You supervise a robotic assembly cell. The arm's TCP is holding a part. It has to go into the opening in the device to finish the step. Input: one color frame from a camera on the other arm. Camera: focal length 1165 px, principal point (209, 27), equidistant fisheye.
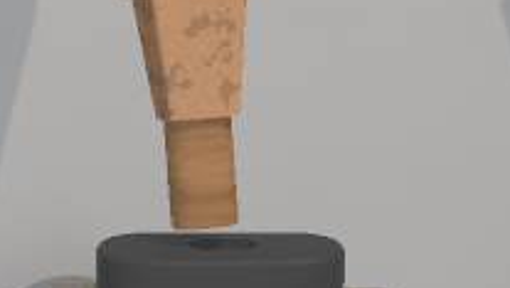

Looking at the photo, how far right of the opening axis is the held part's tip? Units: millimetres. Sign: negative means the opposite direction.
-2.5
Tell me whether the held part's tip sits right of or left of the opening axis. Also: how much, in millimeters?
left, 2.5 mm
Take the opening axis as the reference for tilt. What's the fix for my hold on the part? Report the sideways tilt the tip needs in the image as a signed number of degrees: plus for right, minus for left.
-5°
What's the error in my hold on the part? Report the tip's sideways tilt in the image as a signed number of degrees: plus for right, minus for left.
5°
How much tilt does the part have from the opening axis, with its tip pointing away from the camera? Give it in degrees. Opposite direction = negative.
-5
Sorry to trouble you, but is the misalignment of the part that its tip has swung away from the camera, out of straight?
No
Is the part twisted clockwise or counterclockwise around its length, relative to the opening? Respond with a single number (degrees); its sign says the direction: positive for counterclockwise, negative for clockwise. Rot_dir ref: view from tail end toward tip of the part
13
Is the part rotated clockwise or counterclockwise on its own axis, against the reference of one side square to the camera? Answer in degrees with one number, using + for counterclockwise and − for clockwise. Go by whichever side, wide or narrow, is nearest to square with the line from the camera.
15
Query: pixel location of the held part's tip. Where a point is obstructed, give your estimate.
(205, 225)
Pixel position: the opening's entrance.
(223, 244)
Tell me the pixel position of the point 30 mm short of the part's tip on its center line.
(188, 4)
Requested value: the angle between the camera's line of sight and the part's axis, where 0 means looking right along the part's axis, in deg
82 deg
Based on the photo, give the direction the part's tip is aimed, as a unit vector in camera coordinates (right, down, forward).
[0.07, 1.00, -0.03]
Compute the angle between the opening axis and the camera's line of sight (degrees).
76 deg
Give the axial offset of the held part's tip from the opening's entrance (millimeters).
2.7 mm
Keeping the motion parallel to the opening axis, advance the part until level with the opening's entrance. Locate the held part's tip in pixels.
(205, 245)
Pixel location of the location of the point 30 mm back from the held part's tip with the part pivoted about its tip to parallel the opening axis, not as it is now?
(207, 4)
